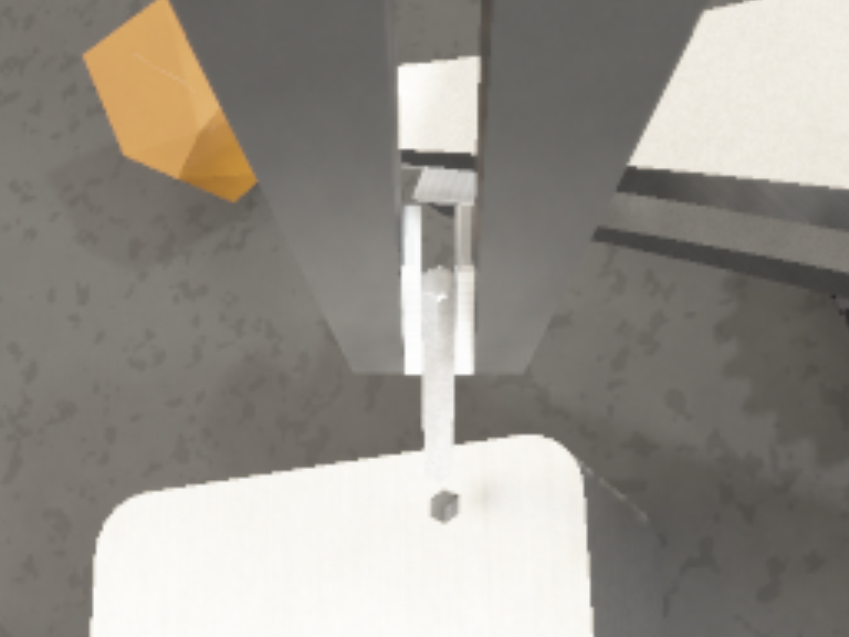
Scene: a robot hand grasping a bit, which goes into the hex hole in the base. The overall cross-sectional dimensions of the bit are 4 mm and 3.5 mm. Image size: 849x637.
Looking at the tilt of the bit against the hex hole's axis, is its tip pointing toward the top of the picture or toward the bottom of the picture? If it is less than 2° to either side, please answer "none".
down
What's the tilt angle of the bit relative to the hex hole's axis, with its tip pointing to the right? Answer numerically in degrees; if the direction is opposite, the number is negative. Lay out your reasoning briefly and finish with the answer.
Tip at (438, 468)
30 mm back along its center line: (438, 357)
If it were straight, that would be at (330, 399)
The difference has a component of 98.3 px to the right
At about 8.34 px/mm, that's 98.3 / 8.34 = 11.8 mm
Its tail end leans asin(11.8 / 30) = 23° that way, so its tip points to the left
Answer: -23
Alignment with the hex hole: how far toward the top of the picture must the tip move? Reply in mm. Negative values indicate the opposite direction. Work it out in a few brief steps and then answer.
Tip at (438, 468), hex hole at (444, 506)
Gap along the axis ≈ 7.4 mm
Pushed straight in, it lands at (461, 483)
Its miss has a component of 20.8 px toward the top of the picture
Scale that way ≈ 7.47 px/mm
Offset = 20.8 / 7.47 = 2.8 mm
Answer: -2.8
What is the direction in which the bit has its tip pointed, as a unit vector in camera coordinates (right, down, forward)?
[0.01, 0.48, 0.88]
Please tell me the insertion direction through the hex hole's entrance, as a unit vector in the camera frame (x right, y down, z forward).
[0.41, 0.32, 0.85]
